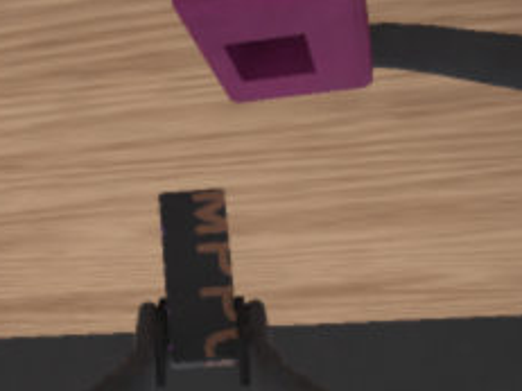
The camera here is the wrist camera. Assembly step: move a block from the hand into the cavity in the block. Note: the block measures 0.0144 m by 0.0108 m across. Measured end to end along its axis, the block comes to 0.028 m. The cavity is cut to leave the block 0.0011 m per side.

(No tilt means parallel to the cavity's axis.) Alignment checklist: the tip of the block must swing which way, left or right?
right
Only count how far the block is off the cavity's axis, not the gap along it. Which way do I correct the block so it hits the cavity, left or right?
right
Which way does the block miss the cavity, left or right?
left
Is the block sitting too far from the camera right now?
Yes
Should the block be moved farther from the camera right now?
No
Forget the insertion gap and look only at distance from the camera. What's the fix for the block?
Move it toward the camera.
